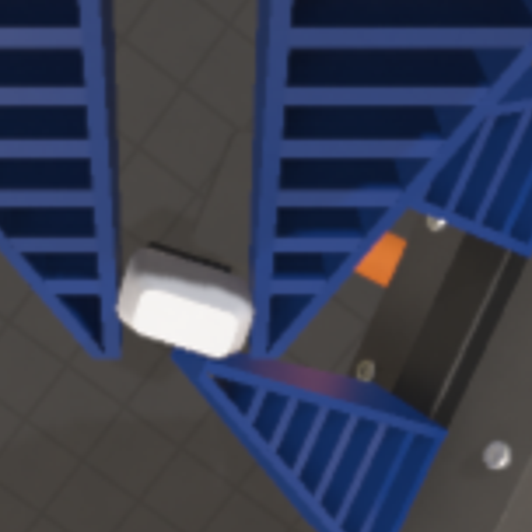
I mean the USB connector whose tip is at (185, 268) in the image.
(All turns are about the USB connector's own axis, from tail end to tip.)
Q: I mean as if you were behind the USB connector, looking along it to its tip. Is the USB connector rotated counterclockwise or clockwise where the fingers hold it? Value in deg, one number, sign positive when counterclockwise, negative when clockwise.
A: -18
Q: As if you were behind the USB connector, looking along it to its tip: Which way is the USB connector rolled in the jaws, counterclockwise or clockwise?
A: clockwise
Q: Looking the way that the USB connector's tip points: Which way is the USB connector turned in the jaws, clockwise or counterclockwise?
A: clockwise
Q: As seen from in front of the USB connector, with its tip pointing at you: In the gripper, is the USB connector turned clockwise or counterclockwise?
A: counterclockwise
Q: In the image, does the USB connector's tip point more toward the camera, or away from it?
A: away
